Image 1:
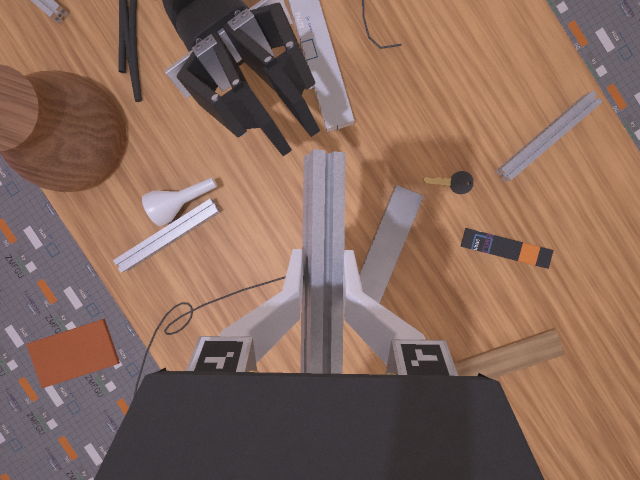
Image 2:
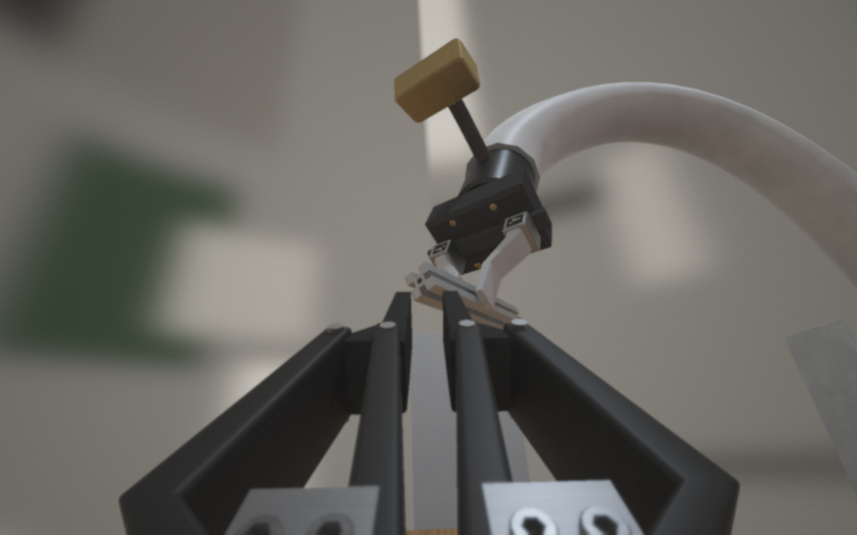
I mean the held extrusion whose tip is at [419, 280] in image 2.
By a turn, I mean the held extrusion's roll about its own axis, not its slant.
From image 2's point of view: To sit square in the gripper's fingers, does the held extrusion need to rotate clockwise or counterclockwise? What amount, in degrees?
clockwise, 19°
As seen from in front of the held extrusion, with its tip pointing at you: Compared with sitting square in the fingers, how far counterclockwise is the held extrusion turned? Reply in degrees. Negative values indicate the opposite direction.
19
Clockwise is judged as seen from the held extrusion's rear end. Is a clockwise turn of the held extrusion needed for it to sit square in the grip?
no
